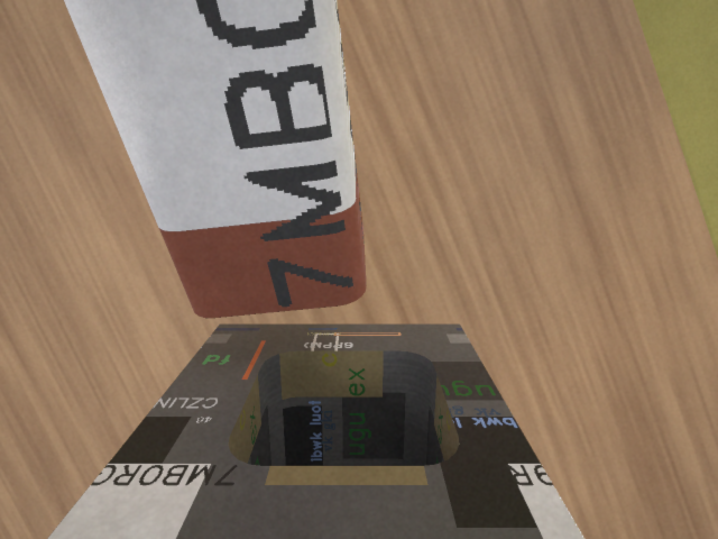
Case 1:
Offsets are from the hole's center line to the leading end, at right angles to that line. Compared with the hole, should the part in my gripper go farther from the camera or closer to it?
It should go closer to the camera.

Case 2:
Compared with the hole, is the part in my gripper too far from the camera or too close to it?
It's too far from the camera.

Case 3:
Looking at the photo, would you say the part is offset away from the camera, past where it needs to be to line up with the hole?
Yes

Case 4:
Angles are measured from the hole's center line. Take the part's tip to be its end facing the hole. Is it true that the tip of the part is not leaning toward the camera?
Yes

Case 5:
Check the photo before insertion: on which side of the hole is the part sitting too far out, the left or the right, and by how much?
The left, 8.5 mm

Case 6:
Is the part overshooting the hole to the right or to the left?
left

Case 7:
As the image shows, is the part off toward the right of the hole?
No

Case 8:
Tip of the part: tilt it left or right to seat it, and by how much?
Left by 8°

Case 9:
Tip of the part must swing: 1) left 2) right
1

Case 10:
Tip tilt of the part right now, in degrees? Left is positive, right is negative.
-8°
